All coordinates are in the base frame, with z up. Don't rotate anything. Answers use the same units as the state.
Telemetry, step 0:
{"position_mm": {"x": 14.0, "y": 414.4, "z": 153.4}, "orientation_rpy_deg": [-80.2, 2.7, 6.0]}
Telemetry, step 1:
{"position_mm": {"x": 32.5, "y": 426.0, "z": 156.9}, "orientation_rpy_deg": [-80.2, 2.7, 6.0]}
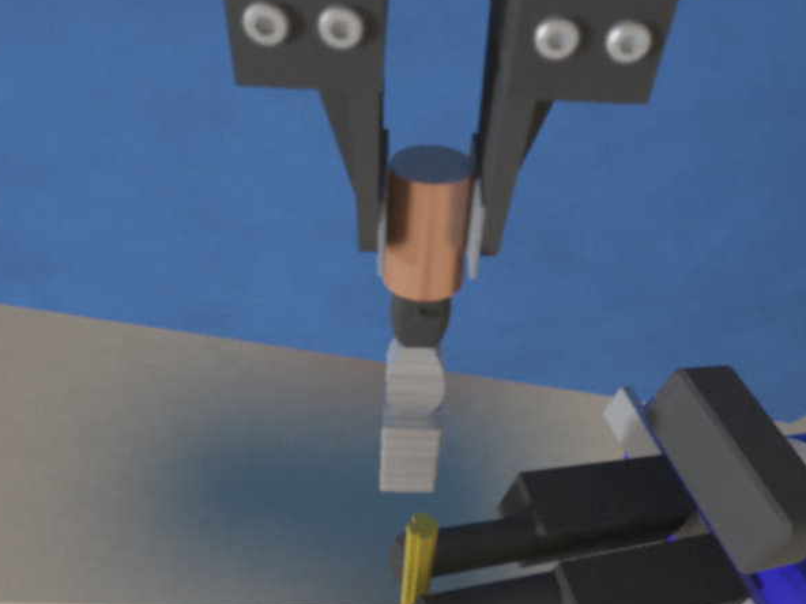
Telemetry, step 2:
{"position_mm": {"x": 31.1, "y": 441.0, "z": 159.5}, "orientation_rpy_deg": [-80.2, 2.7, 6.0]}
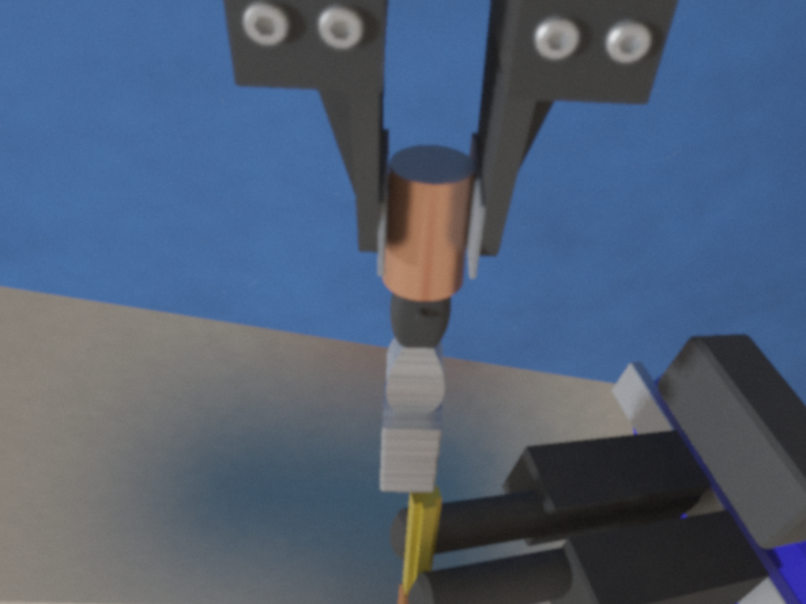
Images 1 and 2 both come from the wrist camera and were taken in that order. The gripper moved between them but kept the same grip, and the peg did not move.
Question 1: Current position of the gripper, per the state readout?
{"x": 31.1, "y": 441.0, "z": 159.5}

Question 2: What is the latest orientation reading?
[-80.2, 2.7, 6.0]

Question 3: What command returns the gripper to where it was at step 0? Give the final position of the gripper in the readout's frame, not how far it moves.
{"x": 14.0, "y": 414.4, "z": 153.4}
